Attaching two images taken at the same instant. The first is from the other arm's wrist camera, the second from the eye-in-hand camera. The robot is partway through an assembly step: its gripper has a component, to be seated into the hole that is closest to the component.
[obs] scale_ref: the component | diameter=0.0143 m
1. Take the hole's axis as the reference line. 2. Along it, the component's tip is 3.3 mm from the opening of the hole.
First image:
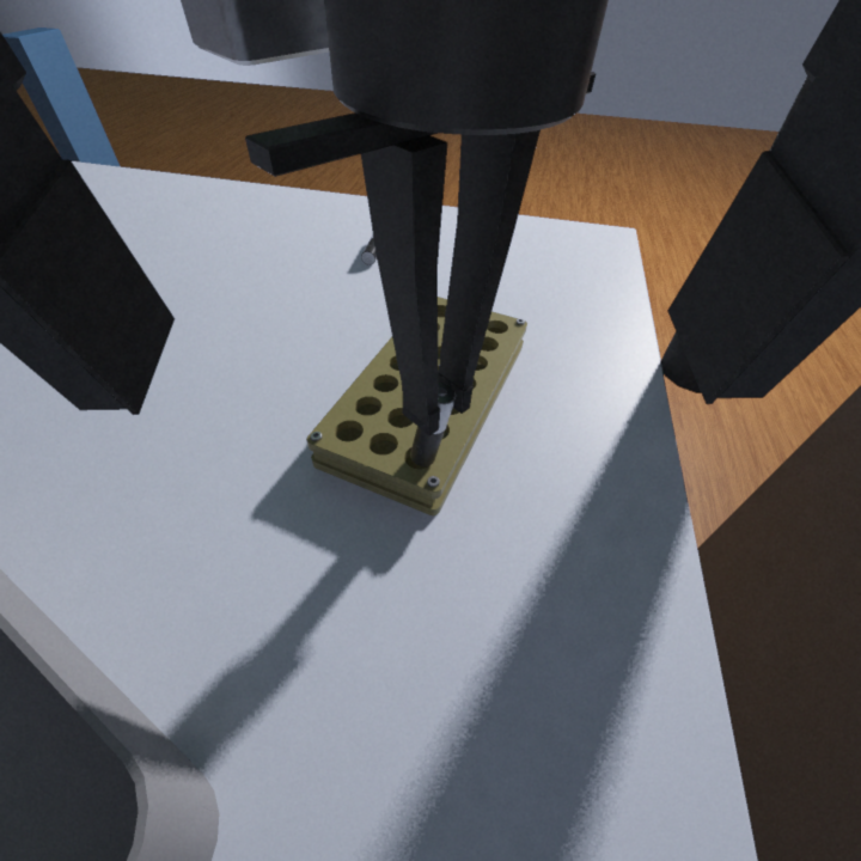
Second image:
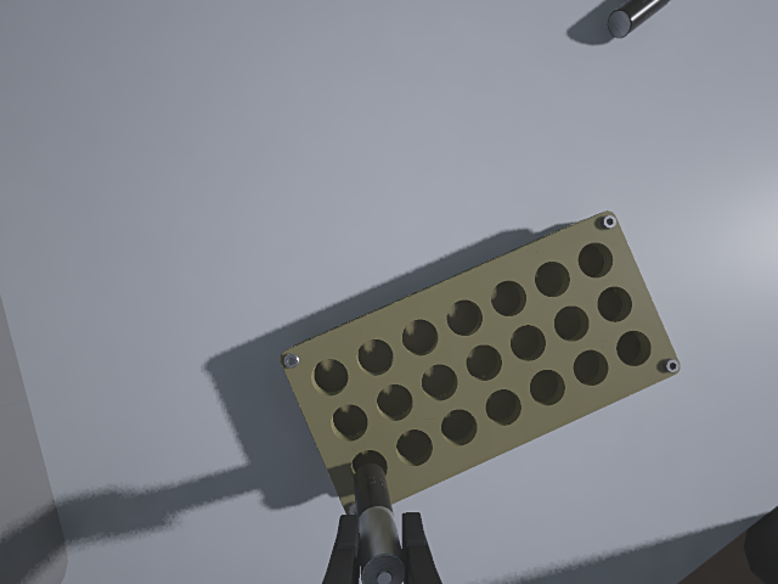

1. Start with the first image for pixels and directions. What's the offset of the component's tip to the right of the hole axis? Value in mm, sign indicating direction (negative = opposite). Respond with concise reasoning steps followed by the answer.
Tip at (422, 456), hole at (419, 457)
Gap along the axis ≈ 3.3 mm
Pushed straight in, it lands at (422, 459)
Its miss has a component of 3.5 px to the right
Scale that way ≈ 1.78 px/mm
Offset = 3.5 / 1.78 = 2.0 mm
=> 2.0
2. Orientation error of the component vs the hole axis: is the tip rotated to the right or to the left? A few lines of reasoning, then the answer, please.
Tip at (422, 456)
50 mm back along its center line: (441, 392)
If it were straight, that would be at (424, 390)
The difference has a component of 17.1 px to the right
At about 2.12 px/mm, that's 17.1 / 2.12 = 8.1 mm
Its tail end leans asin(8.1 / 50) = 9° that way, so its tip points to the left
=> left
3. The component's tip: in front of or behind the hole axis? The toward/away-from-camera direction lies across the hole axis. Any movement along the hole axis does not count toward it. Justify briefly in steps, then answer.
The first image: tip at (422, 456), hole at (419, 457)
The second image: tip at (369, 477), hole at (369, 468)
Let g be the gap along the axis, d the offset away from the first image's camera, and s the offset to the right in the first image
s ≈ 1.9 mm
In the first image it looks 0.5 mm out along the axis: 0.62 g + 0.79 d = 0.5
In the second image it looks 3.9 mm out along the axis: 0.43 g - 0.69 d + 0.58 s = 3.9
Solving: g = 3.3 mm, d = -2.0 mm
=> in front
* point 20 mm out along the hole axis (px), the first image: (419, 433)
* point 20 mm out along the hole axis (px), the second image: (368, 491)
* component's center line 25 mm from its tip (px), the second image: (375, 517)
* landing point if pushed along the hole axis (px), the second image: (369, 474)
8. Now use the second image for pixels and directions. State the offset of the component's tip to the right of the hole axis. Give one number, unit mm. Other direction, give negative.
0.3
